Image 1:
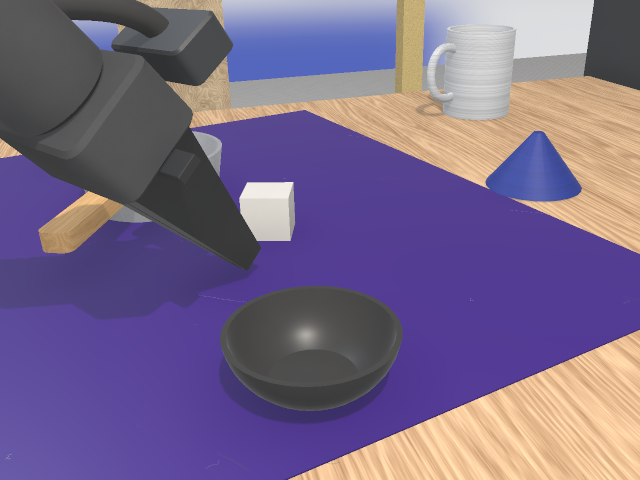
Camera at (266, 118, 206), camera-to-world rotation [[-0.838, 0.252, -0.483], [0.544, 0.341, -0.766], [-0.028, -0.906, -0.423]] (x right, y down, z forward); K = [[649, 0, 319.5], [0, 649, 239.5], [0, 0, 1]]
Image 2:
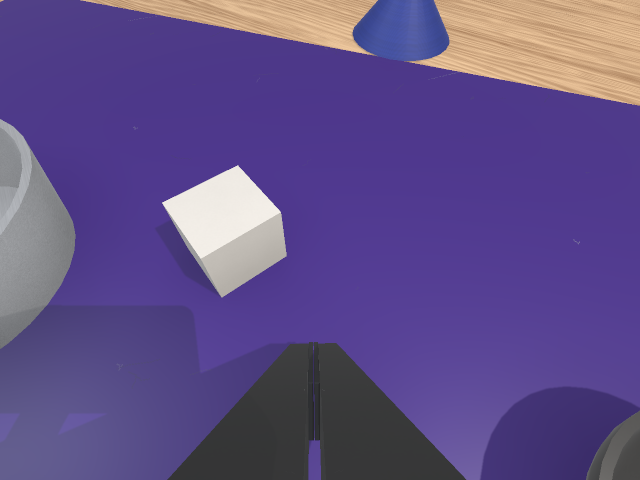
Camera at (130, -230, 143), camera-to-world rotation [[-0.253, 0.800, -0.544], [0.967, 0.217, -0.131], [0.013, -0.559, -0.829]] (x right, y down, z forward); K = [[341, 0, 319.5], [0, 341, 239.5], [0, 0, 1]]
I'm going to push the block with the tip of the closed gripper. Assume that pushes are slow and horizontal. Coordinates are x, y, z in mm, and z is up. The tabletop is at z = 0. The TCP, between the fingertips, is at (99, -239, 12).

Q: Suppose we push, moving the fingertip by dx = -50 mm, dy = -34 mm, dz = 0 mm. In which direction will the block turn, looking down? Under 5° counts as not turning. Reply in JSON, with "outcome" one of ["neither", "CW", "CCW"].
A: {"outcome": "CCW"}
